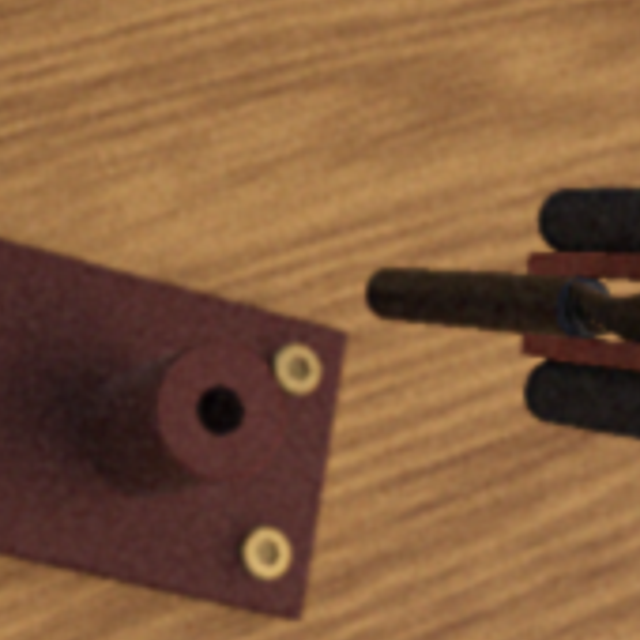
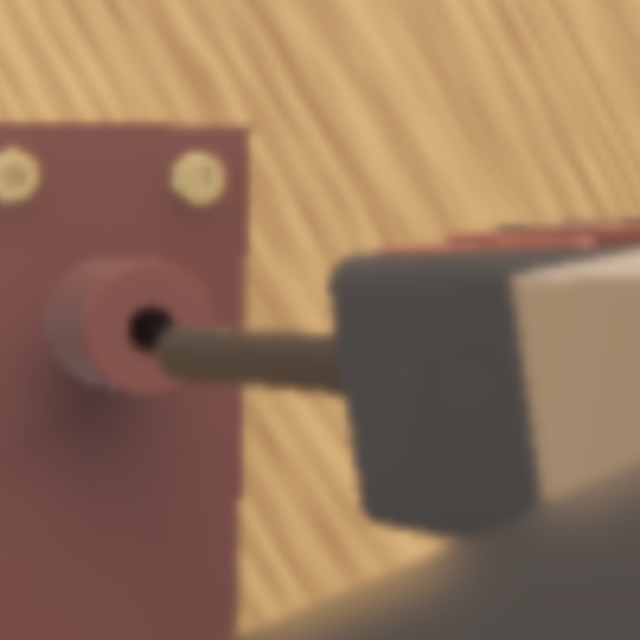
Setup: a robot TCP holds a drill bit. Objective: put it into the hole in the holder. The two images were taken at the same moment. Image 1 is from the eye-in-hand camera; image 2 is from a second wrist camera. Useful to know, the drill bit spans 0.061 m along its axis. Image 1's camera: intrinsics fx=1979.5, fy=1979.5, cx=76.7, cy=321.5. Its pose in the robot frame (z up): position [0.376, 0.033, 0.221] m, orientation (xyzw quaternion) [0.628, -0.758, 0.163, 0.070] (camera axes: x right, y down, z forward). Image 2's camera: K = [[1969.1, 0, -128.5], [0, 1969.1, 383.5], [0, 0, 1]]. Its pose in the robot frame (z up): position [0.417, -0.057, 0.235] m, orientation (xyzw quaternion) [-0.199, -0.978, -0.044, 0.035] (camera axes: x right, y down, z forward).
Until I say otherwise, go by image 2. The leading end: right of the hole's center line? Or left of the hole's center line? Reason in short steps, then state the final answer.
Leading end at (178, 352), hole at (151, 330)
Gap along the axis ≈ 30.5 mm
Pushed straight in, it lands at (95, 333)
Its miss has a component of 55.9 px left
Scale that way ≈ 11.16 px/mm
Offset = 55.9 / 11.16 = 5.0 mm
Final answer: Left

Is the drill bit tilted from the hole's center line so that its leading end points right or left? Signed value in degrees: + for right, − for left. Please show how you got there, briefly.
Leading end at (178, 352)
20 mm back along its center line: (316, 362)
If it were straight, that would be at (254, 370)
The difference has a component of 64.0 px right
At about 15.56 px/mm, that's 64.0 / 15.56 = 4.1 mm
Its rear end leans asin(4.1 / 20) = 12° that way, so its leading end points left
Final answer: -12

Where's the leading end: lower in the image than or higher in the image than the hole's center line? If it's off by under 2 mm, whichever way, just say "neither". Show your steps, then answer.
Leading end at (178, 352), hole at (151, 330)
Gap along the axis ≈ 30.5 mm
Pushed straight in, it lands at (95, 333)
Its miss has a component of 3.1 px down in the image
Scale that way ≈ 11.32 px/mm
Offset = 3.1 / 11.32 = 0.3 mm
Final answer: neither
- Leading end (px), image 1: (386, 293)
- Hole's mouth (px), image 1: (220, 410)
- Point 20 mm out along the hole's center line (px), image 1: (318, 380)
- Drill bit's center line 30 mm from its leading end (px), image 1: (613, 310)
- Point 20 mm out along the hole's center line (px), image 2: (209, 341)
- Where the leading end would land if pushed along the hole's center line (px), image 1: (226, 353)
